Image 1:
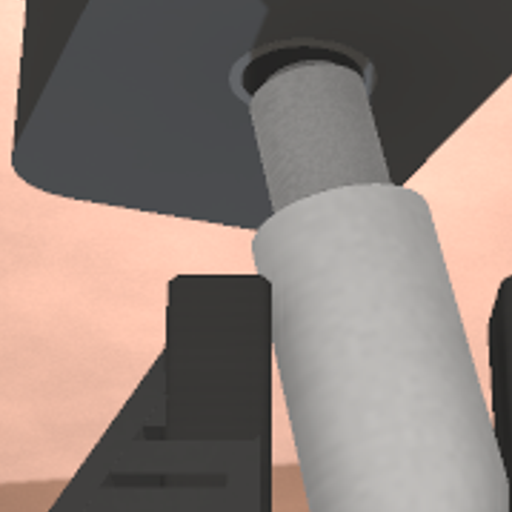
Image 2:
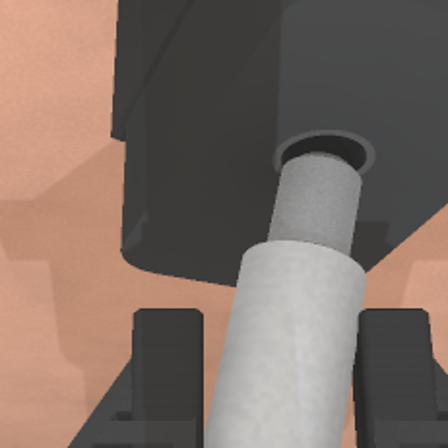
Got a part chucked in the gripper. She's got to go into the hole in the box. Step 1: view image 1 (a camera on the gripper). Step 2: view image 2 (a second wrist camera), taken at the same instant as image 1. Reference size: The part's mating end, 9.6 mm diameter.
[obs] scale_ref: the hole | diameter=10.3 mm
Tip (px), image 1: [303, 83]
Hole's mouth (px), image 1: [303, 79]
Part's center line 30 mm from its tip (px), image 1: [388, 420]
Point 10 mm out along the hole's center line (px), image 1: [303, 185]
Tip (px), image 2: [323, 167]
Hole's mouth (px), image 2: [323, 158]
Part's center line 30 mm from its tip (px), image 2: [279, 402]
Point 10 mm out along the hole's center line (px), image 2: [327, 231]
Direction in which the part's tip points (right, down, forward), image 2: [0.20, -0.87, 0.44]
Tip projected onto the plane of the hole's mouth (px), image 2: [323, 161]
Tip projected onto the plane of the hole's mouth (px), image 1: [303, 74]
